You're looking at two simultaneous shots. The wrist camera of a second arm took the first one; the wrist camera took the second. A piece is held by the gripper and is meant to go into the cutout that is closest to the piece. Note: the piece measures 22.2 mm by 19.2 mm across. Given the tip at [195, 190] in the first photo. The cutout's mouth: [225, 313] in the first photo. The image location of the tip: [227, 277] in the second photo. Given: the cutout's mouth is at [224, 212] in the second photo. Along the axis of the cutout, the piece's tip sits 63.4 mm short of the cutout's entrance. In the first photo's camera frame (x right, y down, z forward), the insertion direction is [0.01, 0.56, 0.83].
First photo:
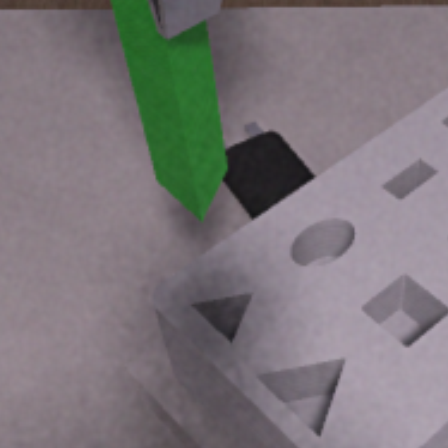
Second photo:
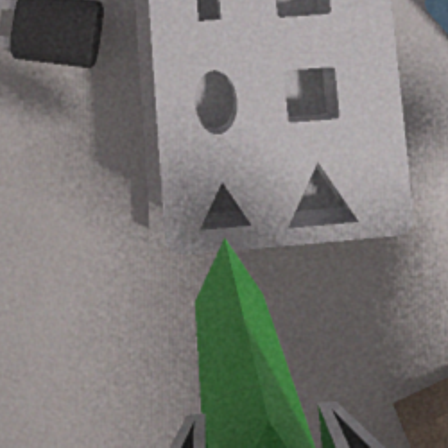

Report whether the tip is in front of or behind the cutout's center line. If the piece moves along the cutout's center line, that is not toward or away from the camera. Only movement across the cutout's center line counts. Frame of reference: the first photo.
behind
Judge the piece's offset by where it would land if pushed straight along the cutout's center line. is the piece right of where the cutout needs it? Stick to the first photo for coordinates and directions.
no
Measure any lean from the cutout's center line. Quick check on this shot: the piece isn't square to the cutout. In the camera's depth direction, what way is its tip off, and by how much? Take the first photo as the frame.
Away from the camera, 2°
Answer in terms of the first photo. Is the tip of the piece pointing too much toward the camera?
No
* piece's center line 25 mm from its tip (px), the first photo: [183, 130]
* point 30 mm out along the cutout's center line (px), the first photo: [216, 261]
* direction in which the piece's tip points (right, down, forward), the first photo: [0.01, 0.53, 0.85]
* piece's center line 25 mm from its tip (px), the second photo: [236, 320]
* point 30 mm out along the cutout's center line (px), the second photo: [229, 235]
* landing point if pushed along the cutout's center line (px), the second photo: [218, 216]
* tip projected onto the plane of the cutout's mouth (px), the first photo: [217, 310]
